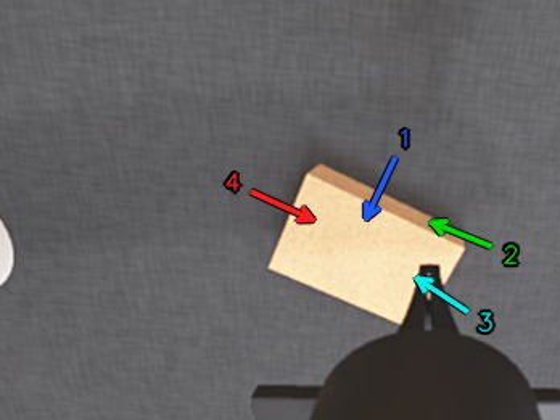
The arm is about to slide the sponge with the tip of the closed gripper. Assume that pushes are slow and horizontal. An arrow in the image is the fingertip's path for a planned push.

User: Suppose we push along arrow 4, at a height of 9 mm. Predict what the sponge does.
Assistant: It slides along with almost no turn.

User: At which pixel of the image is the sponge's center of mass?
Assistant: [369, 248]

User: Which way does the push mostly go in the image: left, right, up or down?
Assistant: right

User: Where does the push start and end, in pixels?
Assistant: From [252, 192] to [312, 219]
